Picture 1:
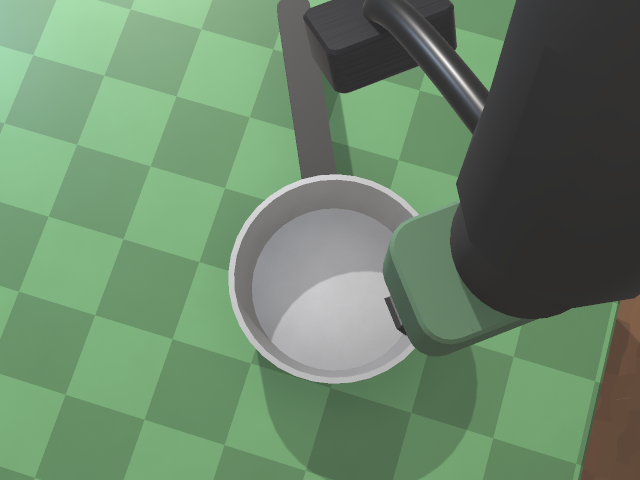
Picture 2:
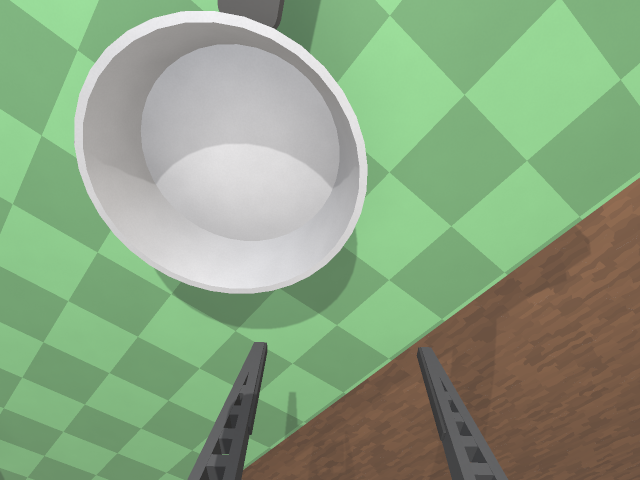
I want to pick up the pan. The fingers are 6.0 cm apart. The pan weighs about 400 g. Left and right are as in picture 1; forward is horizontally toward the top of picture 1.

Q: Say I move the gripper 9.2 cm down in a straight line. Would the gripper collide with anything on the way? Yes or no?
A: Yes
